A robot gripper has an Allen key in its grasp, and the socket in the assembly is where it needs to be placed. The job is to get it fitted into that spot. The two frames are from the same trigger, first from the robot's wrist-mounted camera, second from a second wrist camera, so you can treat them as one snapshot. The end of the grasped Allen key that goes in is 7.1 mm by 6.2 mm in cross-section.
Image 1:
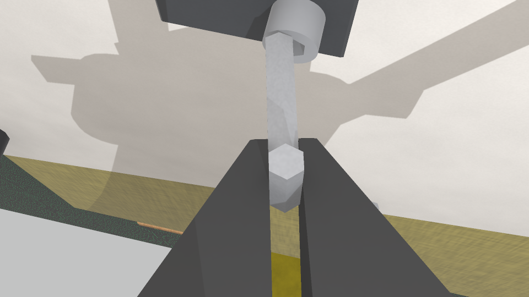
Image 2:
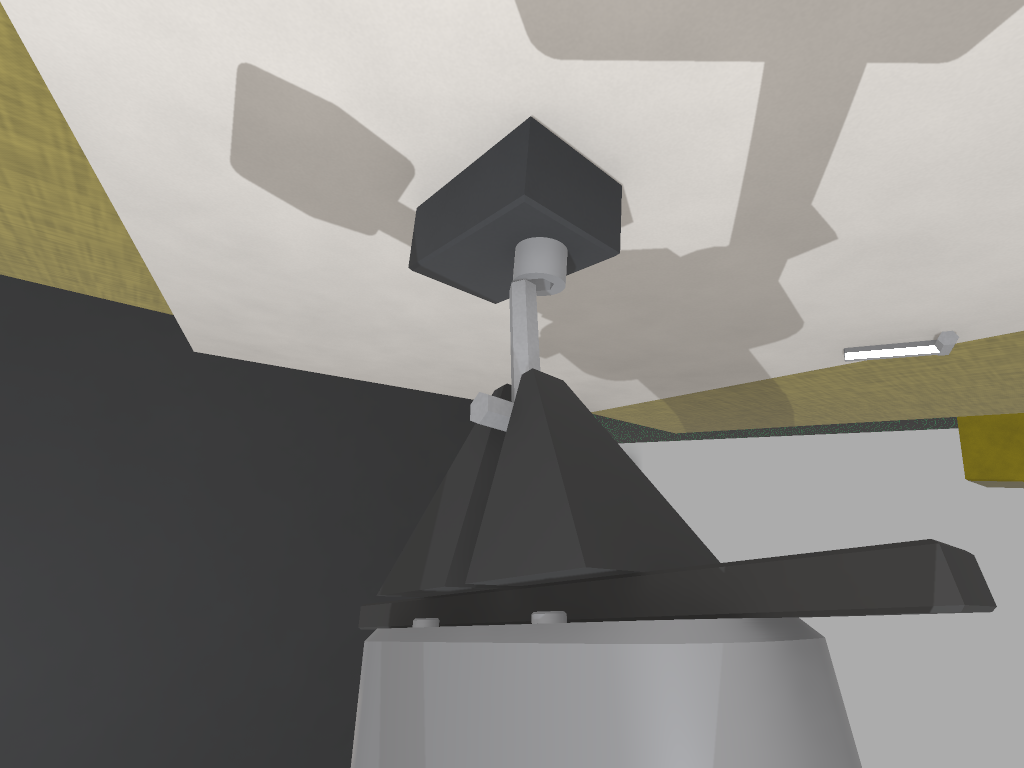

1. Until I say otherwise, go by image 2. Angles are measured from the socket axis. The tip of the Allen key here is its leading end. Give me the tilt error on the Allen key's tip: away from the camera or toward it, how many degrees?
Away from the camera, 14°
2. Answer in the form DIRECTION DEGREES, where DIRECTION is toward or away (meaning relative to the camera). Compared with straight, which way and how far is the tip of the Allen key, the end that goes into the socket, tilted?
away 14
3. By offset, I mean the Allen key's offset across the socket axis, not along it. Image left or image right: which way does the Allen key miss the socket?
Image left
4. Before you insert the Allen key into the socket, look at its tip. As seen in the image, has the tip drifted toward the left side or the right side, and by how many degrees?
The left side, 6 degrees
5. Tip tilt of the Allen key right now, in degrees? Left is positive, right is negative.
+6°
